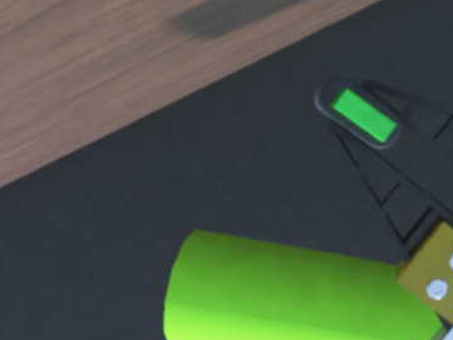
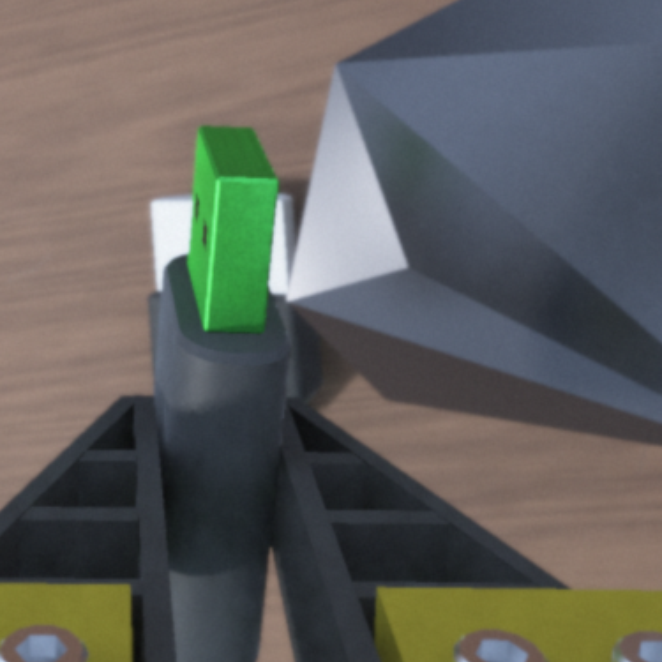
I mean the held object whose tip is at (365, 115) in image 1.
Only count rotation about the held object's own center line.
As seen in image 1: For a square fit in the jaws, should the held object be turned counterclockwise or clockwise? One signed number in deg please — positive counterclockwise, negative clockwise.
-2.7
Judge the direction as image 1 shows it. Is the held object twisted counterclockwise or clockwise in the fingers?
Counterclockwise
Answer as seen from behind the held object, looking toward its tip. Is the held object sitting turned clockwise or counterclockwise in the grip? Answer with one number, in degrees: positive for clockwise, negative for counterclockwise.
2.7
